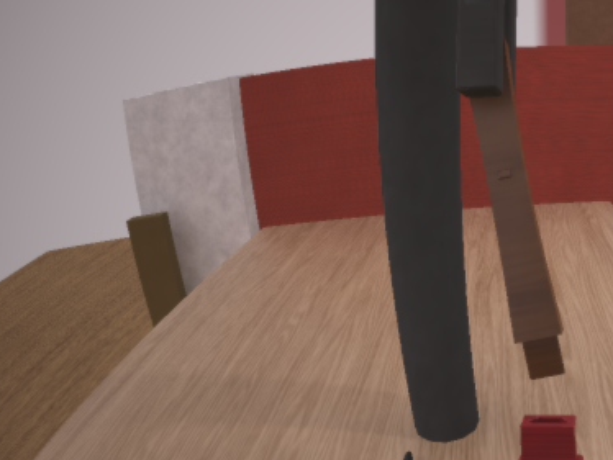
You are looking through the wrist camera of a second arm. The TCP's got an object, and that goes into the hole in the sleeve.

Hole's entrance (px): (548, 419)
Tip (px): (548, 375)
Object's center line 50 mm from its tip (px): (501, 145)
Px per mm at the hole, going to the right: 4.7
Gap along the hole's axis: 0.0090 m
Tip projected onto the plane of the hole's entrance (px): (549, 415)
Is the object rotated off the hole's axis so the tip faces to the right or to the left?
Right
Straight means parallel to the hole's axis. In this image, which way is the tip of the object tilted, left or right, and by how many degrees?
Right, 11 degrees
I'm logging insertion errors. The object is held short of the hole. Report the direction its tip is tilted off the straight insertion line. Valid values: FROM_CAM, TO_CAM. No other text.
TO_CAM
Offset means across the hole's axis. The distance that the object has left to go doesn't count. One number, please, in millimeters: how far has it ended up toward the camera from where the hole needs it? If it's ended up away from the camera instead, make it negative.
-2.4 mm
